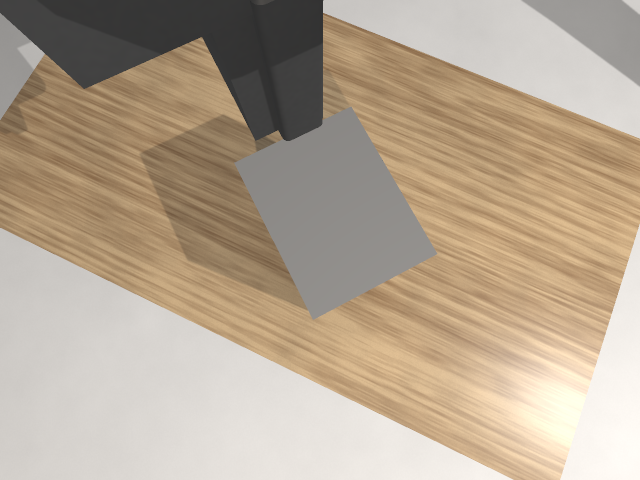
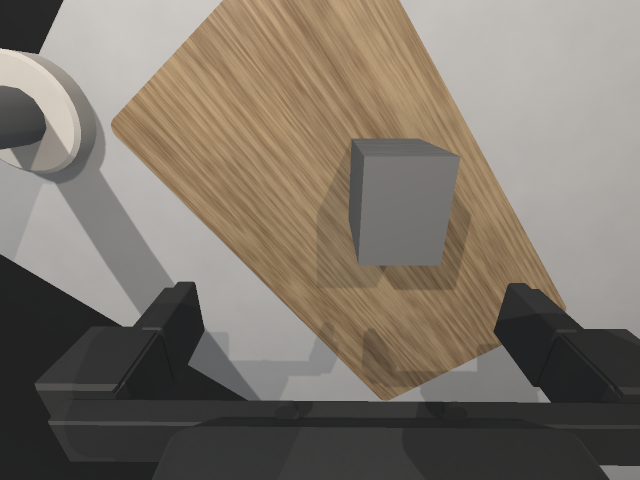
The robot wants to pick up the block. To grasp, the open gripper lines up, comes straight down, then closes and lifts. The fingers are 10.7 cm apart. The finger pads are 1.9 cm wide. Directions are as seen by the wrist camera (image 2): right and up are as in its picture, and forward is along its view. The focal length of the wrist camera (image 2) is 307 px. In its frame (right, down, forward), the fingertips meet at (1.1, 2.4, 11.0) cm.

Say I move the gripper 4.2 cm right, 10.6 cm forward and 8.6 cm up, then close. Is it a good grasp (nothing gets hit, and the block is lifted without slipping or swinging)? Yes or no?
Yes

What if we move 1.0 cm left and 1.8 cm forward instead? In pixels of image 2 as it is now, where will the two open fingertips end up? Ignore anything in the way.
(194, 296) and (450, 297)

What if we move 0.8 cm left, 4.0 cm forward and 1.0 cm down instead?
(217, 309) and (435, 310)
